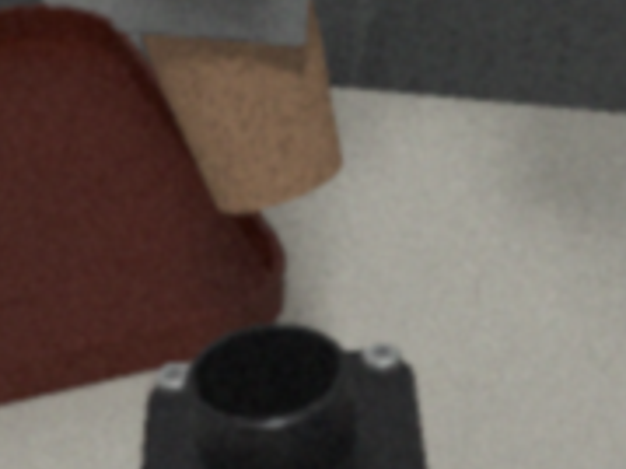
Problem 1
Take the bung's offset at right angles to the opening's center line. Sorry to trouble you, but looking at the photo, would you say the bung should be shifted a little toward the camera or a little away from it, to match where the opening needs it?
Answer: toward
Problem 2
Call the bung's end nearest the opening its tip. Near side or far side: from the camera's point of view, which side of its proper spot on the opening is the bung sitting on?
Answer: Far side
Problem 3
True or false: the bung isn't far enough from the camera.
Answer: False
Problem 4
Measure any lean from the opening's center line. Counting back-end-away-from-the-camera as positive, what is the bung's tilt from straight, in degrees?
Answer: 13 degrees
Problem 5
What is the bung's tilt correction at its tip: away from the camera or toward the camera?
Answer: The tip needs 13° away from the camera.
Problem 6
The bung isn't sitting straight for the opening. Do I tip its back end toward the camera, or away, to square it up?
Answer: Toward
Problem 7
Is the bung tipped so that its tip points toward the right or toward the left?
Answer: Its tip points toward the right.
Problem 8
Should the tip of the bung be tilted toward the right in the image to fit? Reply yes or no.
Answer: no
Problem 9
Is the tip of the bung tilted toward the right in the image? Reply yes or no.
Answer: yes
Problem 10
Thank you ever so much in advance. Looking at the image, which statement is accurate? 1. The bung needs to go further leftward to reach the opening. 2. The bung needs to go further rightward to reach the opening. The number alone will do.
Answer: 1
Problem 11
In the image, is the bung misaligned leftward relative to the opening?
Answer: No
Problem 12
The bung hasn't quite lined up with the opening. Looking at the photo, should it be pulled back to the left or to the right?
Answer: It should be pulled back to the left.
